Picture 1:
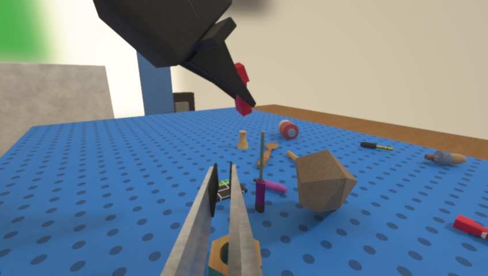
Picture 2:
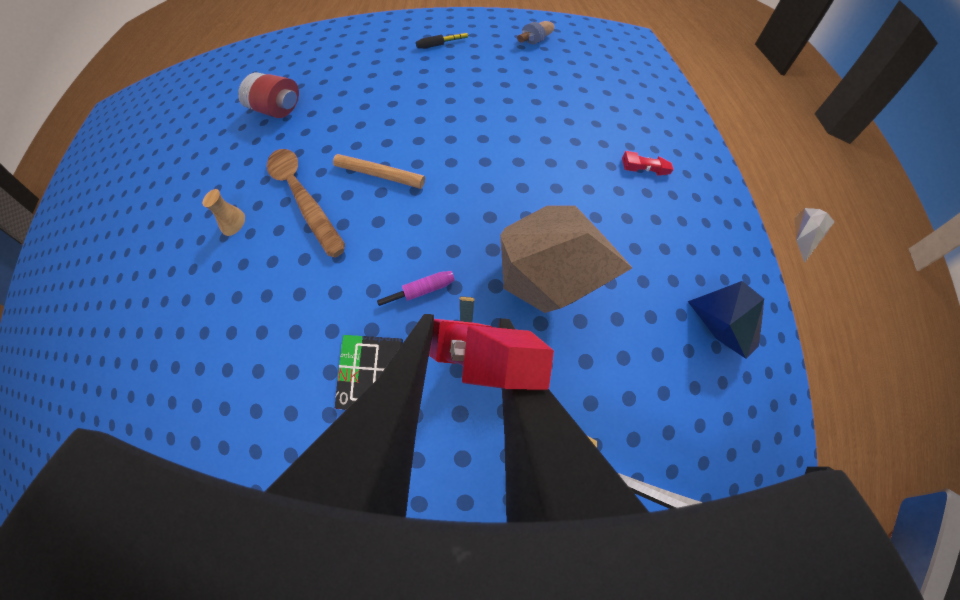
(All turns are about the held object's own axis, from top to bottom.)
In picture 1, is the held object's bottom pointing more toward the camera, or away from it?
Away
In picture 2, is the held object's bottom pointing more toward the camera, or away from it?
Away
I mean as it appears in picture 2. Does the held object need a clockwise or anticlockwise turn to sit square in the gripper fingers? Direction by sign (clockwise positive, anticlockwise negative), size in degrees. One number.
-3.2
